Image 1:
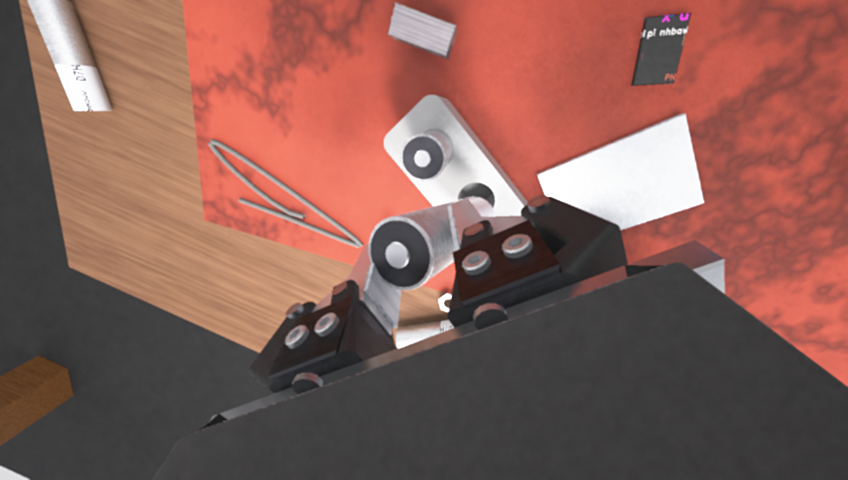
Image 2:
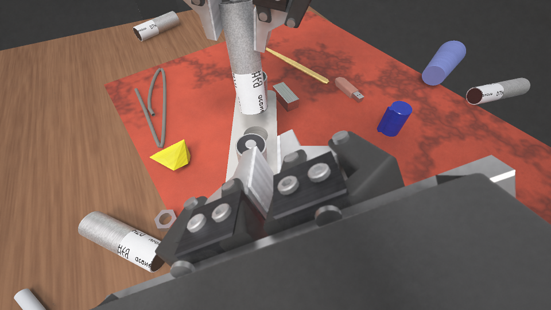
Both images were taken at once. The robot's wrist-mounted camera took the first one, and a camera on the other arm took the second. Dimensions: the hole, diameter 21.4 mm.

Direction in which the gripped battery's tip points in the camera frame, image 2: [0.09, 0.80, 0.60]
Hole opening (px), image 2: (255, 135)
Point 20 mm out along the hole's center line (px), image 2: (254, 119)
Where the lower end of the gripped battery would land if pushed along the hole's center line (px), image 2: (255, 135)
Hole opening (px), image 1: (476, 200)
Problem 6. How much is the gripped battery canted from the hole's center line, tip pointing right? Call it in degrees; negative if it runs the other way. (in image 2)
+4
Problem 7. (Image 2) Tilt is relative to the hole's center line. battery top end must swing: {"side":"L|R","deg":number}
{"side":"R","deg":4}
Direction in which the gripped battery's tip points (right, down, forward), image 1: [0.44, -0.20, 0.88]
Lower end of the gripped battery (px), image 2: (253, 108)
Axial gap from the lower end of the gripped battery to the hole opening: 31.5 mm
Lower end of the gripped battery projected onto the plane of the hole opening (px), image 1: (476, 200)
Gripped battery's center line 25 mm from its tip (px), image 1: (455, 227)
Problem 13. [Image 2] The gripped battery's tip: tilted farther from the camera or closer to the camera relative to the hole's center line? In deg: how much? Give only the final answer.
18° closer
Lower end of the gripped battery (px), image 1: (473, 218)
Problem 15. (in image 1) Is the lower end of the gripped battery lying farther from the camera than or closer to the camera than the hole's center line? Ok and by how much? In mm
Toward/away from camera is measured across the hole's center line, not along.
0.1 mm closer
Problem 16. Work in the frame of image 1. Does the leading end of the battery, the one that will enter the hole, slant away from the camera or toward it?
away
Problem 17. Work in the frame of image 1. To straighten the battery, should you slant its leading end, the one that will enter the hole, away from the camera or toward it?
toward
